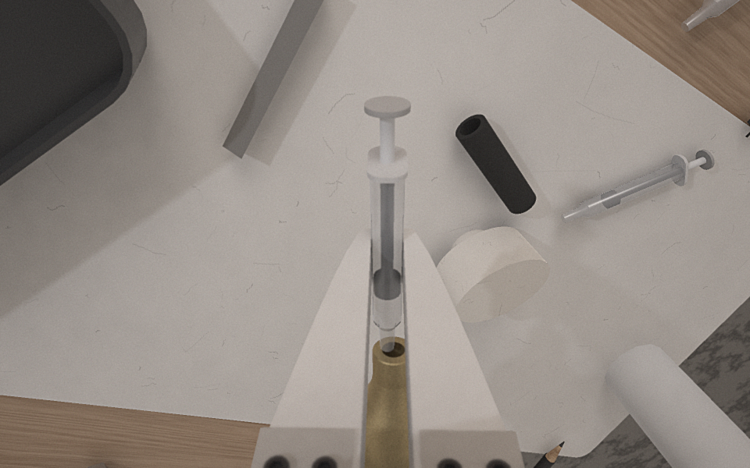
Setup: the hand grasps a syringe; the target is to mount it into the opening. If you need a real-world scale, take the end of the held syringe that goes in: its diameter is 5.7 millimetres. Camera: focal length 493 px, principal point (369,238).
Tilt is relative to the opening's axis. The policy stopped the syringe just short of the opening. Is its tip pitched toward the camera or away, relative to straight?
Its tip is pitched away from the camera.
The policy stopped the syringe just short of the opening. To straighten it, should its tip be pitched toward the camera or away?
Its tip should be pitched toward the camera.
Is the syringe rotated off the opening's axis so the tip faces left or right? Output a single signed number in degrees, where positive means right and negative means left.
0
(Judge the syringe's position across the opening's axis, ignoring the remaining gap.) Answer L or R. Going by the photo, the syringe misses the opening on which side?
L
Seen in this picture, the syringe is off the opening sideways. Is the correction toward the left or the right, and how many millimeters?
Toward the right, 2.2 mm
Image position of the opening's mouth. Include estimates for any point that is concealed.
(393,349)
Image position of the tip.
(387,346)
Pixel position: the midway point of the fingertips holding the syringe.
(387,247)
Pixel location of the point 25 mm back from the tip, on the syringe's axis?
(387,290)
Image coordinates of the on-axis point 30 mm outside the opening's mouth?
(394,275)
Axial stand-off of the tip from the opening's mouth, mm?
1.0 mm
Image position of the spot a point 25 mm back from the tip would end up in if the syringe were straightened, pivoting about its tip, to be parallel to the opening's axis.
(387,285)
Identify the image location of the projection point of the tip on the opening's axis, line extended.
(393,347)
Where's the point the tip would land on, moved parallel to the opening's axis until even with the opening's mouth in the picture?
(387,348)
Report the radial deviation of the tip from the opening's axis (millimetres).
2.2
